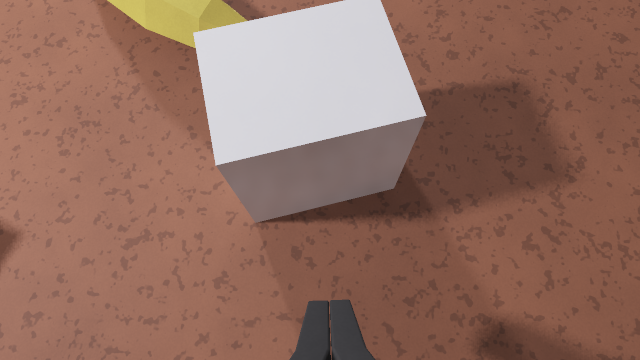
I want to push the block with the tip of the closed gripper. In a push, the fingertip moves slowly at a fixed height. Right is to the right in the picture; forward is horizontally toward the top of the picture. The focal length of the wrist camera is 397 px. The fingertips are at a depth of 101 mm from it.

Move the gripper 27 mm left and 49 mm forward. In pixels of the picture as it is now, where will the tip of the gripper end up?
(239, 148)

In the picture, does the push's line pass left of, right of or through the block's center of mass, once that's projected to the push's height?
Left of it

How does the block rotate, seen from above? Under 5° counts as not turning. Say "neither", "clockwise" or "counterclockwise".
clockwise

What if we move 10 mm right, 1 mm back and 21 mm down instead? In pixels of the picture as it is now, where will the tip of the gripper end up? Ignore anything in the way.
(364, 327)

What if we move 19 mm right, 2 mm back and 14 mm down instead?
(396, 331)

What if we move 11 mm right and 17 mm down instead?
(368, 322)
